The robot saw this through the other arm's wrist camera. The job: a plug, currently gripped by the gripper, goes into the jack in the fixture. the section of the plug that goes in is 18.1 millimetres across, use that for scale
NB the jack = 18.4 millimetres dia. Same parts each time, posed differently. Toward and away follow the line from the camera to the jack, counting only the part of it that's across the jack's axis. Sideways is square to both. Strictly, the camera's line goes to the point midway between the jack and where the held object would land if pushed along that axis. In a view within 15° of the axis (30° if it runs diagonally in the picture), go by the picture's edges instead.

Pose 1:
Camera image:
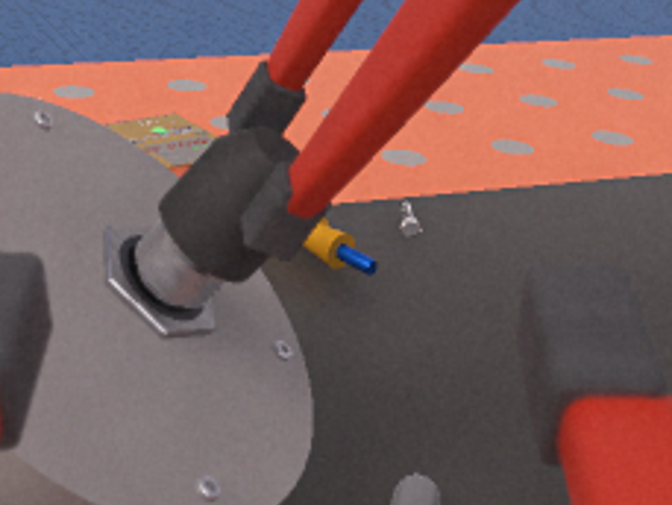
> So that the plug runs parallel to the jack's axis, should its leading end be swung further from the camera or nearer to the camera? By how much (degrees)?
further, 3°

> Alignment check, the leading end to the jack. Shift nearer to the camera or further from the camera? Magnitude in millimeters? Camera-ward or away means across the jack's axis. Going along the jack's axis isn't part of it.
further, 6 mm

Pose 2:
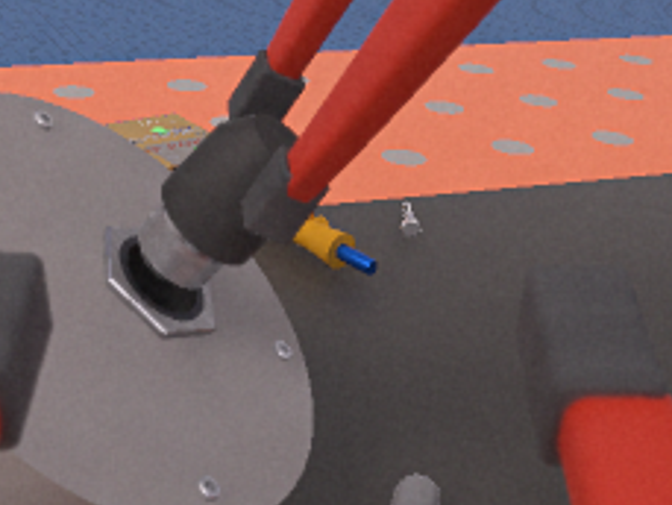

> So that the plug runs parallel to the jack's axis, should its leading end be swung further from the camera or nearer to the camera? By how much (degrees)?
further, 1°

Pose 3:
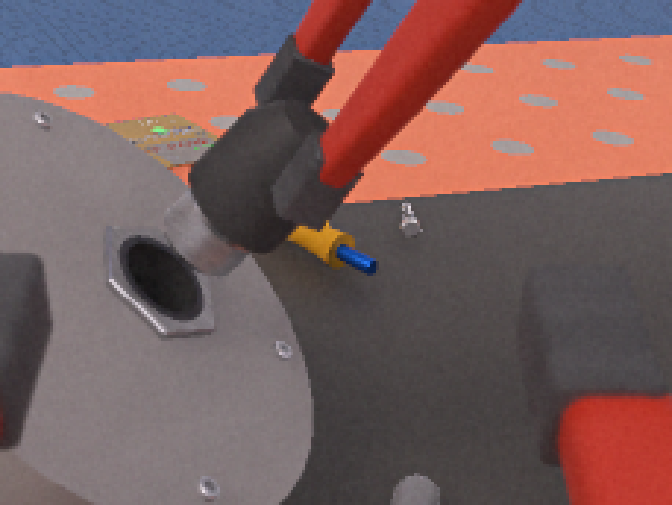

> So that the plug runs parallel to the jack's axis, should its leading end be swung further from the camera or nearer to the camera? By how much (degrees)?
0°

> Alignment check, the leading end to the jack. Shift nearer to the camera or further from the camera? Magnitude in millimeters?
0 mm

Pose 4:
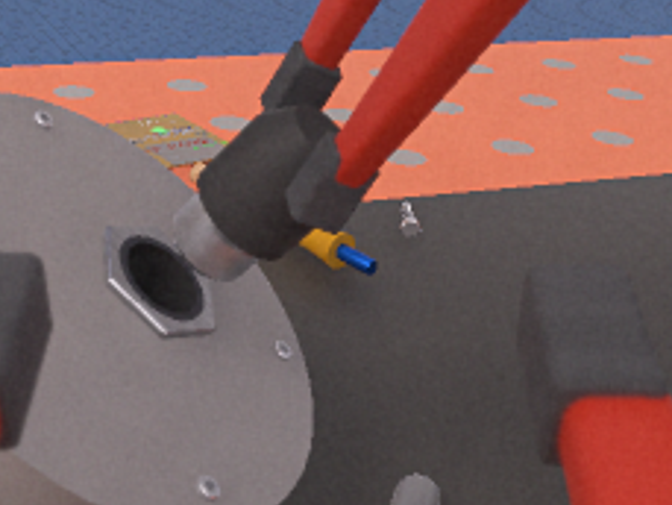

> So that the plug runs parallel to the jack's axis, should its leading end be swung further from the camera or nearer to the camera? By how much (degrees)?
nearer, 2°

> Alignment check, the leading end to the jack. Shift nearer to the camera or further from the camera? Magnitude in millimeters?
further, 2 mm

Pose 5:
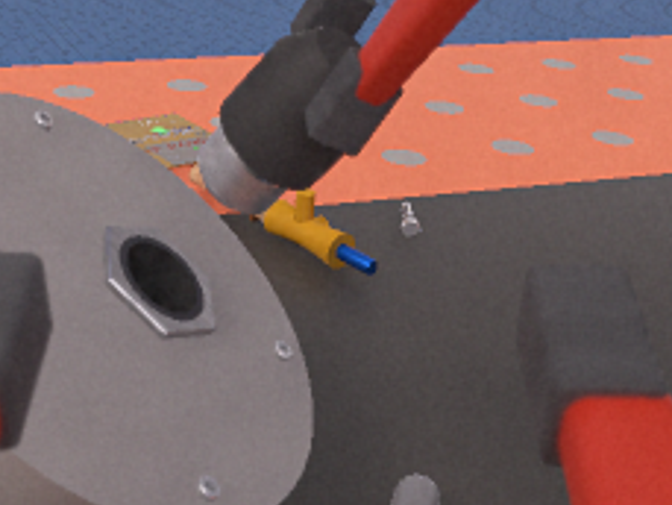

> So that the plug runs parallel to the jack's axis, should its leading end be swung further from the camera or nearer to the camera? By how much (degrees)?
nearer, 7°

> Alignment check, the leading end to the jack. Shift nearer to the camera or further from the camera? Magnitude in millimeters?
further, 3 mm

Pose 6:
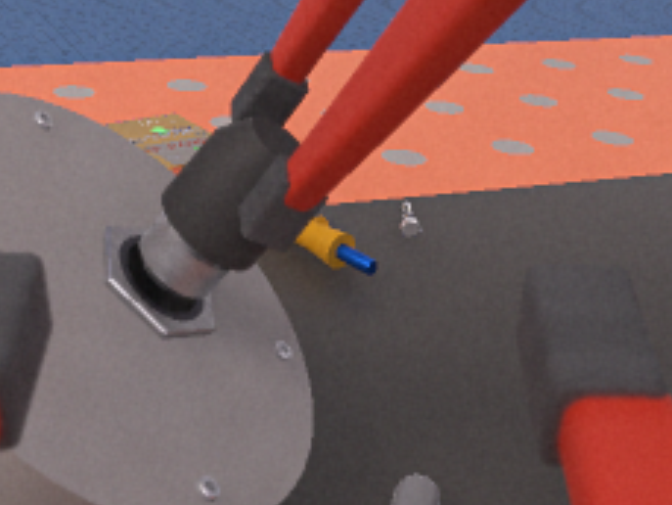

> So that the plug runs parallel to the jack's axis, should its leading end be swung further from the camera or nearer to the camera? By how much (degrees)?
further, 3°

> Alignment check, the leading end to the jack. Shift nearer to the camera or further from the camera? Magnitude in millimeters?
further, 2 mm

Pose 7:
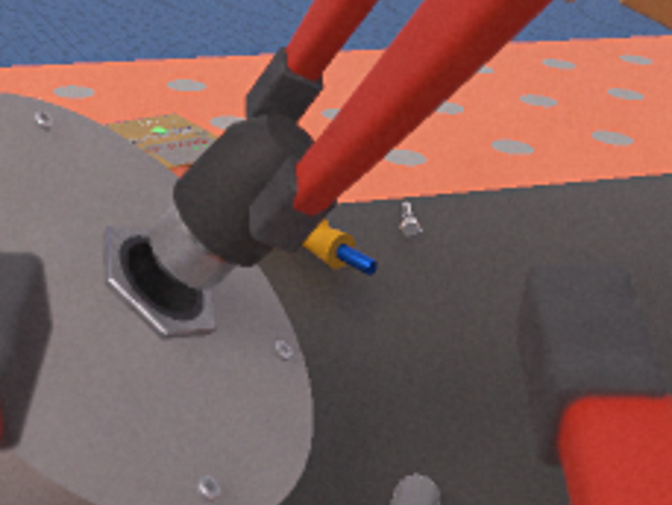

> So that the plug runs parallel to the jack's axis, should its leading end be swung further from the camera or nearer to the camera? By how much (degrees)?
0°

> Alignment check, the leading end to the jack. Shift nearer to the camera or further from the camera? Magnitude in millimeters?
0 mm

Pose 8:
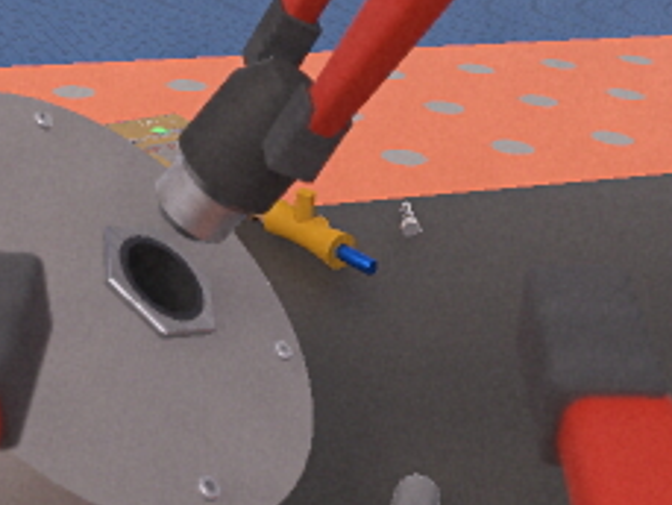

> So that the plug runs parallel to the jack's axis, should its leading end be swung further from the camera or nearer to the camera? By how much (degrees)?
further, 5°

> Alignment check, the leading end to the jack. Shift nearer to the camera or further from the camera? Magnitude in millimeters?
0 mm
